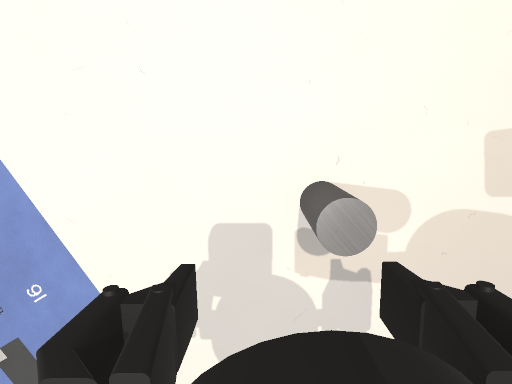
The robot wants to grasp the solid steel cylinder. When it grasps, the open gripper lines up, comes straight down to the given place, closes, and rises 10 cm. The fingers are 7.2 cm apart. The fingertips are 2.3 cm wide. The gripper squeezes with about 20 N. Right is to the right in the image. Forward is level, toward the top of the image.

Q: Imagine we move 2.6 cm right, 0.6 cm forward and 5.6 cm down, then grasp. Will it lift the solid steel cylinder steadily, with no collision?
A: Yes

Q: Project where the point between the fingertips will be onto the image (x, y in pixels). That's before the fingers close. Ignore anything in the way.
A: (325, 233)
